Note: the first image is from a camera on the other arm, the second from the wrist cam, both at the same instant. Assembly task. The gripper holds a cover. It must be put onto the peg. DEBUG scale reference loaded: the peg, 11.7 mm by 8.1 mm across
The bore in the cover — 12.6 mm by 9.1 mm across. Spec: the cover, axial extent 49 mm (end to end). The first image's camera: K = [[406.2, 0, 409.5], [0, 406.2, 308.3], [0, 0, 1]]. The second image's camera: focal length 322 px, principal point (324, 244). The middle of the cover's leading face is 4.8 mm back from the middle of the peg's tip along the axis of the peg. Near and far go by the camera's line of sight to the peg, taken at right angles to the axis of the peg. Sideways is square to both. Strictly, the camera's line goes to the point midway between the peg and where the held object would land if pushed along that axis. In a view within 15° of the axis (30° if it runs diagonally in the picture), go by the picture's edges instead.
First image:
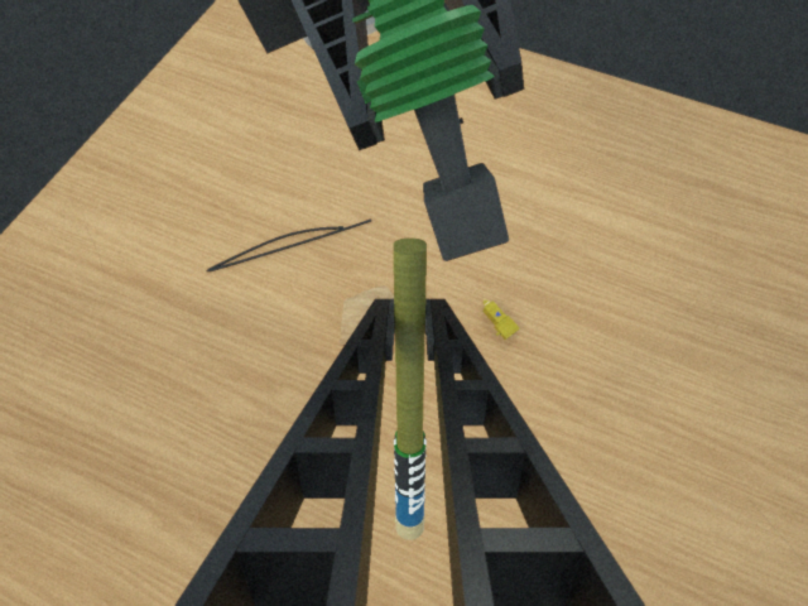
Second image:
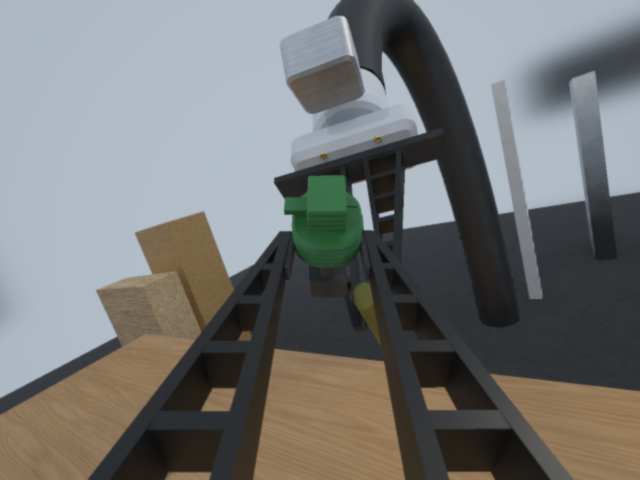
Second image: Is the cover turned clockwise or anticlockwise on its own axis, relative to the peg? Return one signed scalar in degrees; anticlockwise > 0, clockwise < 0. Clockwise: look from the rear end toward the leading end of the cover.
-1
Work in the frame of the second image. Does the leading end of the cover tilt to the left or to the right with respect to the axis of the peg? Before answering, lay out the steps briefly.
Leading end at (327, 278)
30 mm back along its center line: (327, 233)
If it were straight, that would be at (299, 237)
The difference has a component of 25.6 px to the right
At about 2.89 px/mm, that's 25.6 / 2.89 = 8.9 mm
Its rear end leans asin(8.9 / 30) = 17° that way, so its leading end points to the left
Answer: left
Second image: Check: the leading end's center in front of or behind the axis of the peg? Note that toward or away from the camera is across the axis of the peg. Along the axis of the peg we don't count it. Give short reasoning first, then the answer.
The second image: leading end at (327, 278), peg at (363, 295)
The first image: leading end at (471, 238), peg at (410, 246)
Let g be the gap along the axis, d the offset away from the second image's camera, and s the offset to the right in the second image
s ≈ -9.1 mm
In the second image it looks 13.0 mm out along the axis: 0.5 g + 0.86 d + 0.06 s = 13.0
In the first image it looks 1.7 mm out along the axis: 0.94 g - 0.32 d - 0.15 s = 1.7
Solving: g = 4.8 mm, d = 13.0 mm
Answer: behind
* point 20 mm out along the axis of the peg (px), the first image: (410, 159)
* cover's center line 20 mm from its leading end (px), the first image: (445, 146)
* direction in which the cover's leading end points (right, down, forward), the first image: [0.33, 0.83, 0.46]
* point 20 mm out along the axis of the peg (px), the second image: (349, 270)
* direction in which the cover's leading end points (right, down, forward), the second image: [0.01, 0.60, 0.80]
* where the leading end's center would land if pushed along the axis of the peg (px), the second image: (331, 284)
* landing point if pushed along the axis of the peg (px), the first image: (469, 258)
